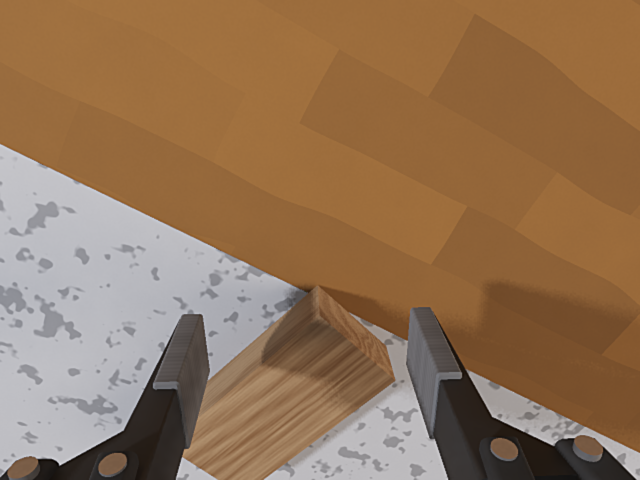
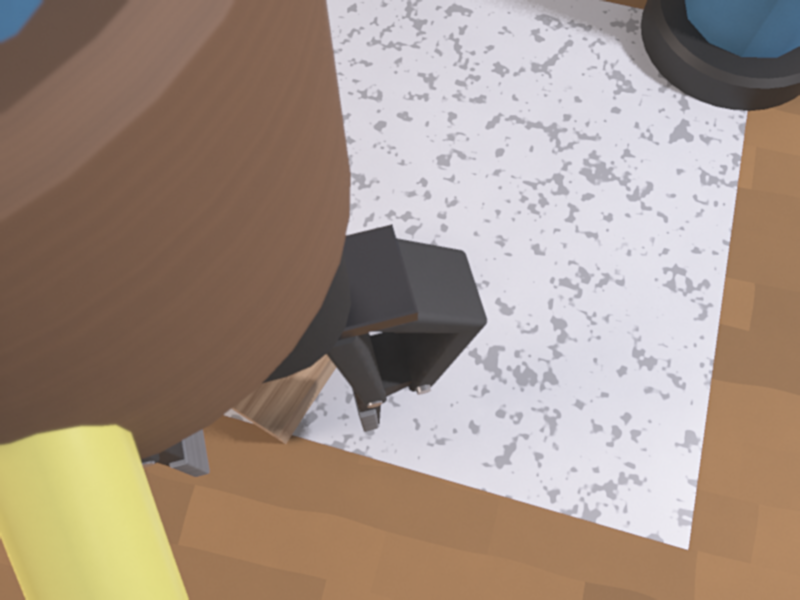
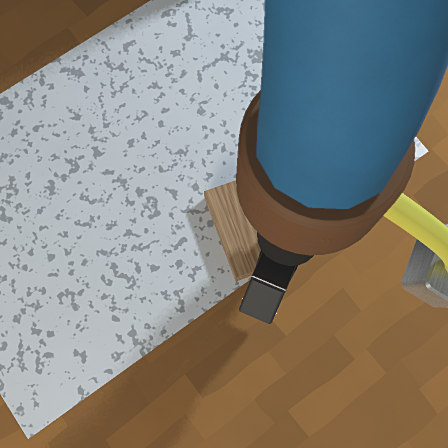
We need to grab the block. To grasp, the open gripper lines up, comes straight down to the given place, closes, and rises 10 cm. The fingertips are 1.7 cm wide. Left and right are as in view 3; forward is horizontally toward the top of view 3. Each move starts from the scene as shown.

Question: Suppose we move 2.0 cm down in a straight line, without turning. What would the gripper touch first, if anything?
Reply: Nothing

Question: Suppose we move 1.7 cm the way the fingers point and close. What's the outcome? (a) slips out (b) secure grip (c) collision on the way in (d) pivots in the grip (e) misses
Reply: a

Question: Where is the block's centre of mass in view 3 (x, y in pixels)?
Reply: (240, 229)
